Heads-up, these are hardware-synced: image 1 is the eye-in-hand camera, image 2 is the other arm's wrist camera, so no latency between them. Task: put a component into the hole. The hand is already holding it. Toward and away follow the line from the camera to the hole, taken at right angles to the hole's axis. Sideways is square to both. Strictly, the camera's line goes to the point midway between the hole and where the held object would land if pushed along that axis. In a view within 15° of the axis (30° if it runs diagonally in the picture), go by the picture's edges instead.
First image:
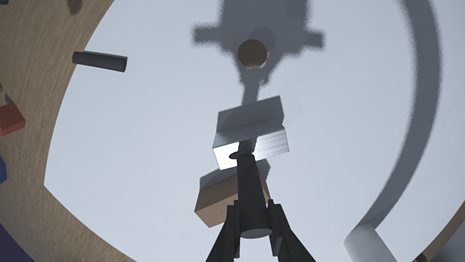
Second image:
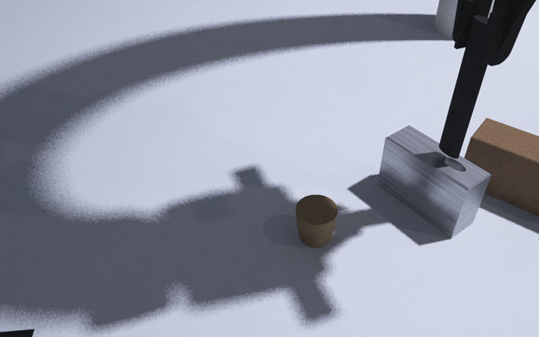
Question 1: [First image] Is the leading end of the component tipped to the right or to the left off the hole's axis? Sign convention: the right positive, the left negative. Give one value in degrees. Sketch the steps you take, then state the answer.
Leading end at (245, 157)
50 mm back along its center line: (250, 195)
If it were straight, that would be at (250, 195)
The difference has a component of 0.0 px to the right
At about 1.79 px/mm, that's 0.0 / 1.79 = 0.0 mm
Its back end leans asin(0.0 / 50) = 0° that way
Answer: 0
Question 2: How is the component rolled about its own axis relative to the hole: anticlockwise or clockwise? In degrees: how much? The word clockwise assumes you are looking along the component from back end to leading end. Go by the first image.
clockwise, 8°
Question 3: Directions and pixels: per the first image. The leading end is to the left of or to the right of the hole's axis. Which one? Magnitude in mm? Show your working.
Leading end at (245, 157), hole at (237, 155)
Gap along the axis ≈ 5.0 mm
Pushed straight in, it lands at (245, 154)
Its miss has a component of 7.6 px to the right
Scale that way ≈ 1.23 px/mm
Offset = 7.6 / 1.23 = 6.2 mm
Answer: right, 6.2 mm
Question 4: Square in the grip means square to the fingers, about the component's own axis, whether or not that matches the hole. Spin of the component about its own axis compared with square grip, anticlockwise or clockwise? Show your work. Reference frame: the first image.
Across its leading end, its midline runs from (236, 158) to (254, 155)
Square in the fingers, that would run from (236, 157) to (254, 157)
So it's rolled about 7° anticlockwise
Answer: anticlockwise
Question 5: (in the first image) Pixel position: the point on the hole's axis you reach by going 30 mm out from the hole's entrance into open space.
(238, 173)
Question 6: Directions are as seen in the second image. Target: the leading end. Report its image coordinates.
(448, 151)
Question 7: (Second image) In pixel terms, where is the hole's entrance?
(454, 164)
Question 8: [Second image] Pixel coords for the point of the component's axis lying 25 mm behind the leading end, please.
(458, 116)
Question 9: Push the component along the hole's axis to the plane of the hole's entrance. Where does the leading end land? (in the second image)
(446, 158)
